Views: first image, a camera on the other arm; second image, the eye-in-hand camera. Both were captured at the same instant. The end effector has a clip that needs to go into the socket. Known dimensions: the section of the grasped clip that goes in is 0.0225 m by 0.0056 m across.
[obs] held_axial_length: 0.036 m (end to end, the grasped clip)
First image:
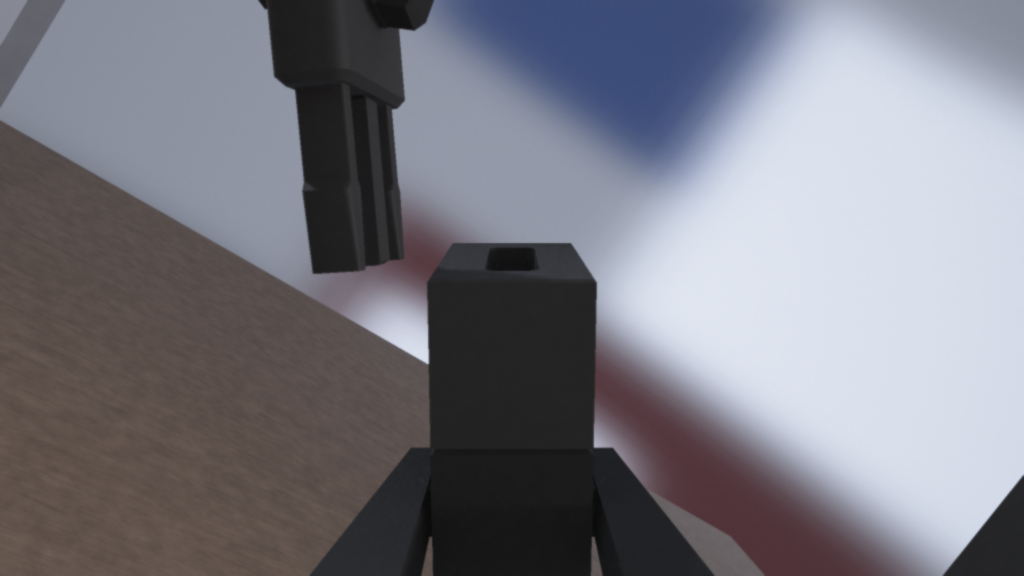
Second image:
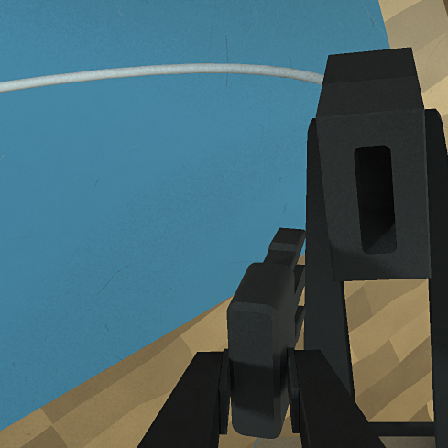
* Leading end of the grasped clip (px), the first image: (363, 265)
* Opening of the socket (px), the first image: (511, 257)
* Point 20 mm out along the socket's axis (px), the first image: (511, 114)
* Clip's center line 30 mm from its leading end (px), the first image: (340, 16)
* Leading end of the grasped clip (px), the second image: (292, 272)
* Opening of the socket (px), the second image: (375, 201)
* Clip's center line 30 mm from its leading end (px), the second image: (261, 355)
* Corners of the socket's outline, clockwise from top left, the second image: (353, 147), (390, 144), (397, 253), (362, 254)
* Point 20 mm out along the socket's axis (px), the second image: (376, 253)
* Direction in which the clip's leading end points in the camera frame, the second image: [0.21, -0.36, 0.91]
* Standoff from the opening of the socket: 0.11 cm
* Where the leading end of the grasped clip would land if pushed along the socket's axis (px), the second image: (292, 269)
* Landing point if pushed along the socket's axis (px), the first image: (363, 274)
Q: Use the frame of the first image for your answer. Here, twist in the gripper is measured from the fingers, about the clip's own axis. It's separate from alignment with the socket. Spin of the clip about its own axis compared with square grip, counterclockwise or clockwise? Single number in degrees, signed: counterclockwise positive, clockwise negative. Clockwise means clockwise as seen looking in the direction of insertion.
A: +1
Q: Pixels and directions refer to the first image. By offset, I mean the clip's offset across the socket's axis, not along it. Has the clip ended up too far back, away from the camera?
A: No
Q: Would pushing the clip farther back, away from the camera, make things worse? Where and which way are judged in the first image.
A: No
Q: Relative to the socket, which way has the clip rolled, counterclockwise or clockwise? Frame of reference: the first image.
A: Clockwise
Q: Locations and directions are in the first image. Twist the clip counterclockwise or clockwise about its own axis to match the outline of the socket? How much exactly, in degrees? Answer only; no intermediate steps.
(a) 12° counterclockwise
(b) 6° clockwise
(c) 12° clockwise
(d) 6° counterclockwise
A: d
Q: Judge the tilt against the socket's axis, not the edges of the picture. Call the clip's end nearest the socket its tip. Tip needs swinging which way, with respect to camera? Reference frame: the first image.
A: Away from the camera.
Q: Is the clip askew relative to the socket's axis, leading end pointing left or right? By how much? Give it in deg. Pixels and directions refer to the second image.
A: Right, 5°
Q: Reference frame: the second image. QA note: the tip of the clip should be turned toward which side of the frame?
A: Left
